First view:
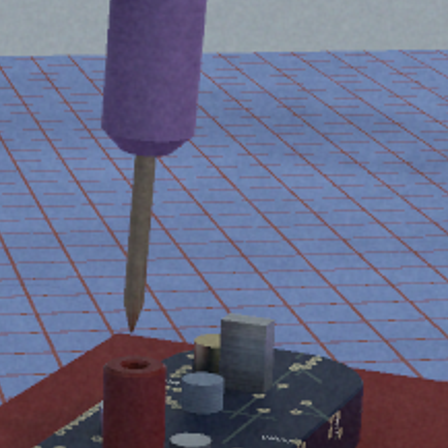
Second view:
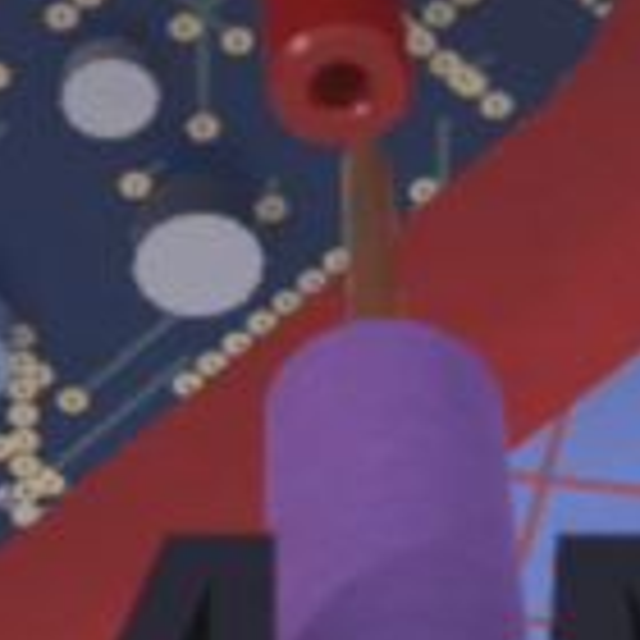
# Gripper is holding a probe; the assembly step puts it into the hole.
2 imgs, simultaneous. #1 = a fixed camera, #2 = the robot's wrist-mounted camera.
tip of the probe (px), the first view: (131, 332)
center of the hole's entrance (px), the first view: (135, 364)
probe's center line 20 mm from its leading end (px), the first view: (146, 140)
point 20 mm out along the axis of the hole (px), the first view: (139, 173)
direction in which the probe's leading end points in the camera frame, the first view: [-0.07, 0.91, 0.42]
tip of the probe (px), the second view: (363, 127)
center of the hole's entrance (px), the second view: (341, 90)
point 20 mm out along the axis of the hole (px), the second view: (375, 376)
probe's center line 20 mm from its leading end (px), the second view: (382, 400)
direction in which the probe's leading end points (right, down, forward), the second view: [-0.01, -0.45, 0.89]
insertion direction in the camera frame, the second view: [-0.05, -0.51, 0.86]
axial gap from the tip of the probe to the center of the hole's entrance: 4 mm
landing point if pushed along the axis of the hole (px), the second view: (357, 79)
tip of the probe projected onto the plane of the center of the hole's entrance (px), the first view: (130, 366)
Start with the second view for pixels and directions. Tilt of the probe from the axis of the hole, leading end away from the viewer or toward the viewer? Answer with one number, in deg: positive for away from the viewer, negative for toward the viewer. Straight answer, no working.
4
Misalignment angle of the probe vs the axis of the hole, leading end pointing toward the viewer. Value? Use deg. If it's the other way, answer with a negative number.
-4
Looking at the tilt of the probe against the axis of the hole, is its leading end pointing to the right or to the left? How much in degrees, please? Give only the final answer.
2° right
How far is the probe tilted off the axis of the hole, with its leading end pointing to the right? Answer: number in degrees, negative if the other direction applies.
2
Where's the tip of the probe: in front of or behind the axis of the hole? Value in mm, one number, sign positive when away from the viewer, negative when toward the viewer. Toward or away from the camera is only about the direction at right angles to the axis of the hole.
0
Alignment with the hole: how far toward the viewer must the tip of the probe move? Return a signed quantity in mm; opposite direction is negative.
0
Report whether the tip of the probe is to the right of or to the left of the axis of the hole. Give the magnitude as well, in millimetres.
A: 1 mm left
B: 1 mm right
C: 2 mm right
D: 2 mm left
B
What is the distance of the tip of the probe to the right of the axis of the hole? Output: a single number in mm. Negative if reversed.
1
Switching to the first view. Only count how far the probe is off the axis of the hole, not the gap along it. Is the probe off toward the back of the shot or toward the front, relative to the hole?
Toward the front
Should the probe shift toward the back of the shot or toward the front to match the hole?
Toward the back
